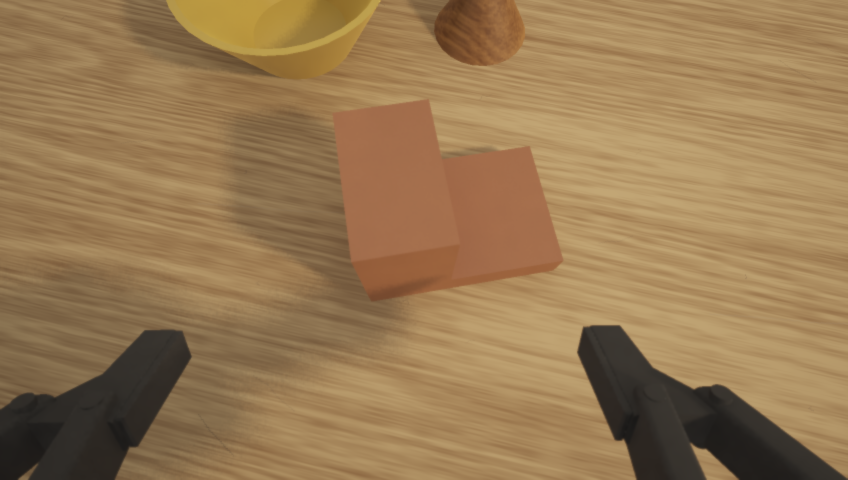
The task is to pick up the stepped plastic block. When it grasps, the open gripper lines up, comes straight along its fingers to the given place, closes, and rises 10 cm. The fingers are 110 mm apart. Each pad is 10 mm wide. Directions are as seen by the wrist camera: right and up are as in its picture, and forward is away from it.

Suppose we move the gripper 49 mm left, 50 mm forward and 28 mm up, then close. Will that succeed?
No

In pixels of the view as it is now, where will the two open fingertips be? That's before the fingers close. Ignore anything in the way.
(132, 242) and (411, 240)

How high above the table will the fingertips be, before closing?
24 mm

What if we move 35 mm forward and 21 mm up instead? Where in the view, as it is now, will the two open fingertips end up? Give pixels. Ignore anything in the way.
(240, 261) and (545, 258)

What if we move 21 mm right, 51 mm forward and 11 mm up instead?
(310, 286) and (587, 283)

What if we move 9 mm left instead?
(156, 343) and (548, 338)

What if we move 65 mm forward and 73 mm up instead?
(270, 137) and (526, 136)

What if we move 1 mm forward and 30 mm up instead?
(189, 236) and (578, 233)

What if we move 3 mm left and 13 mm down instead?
(178, 390) and (570, 385)

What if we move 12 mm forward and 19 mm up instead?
(209, 273) and (565, 269)
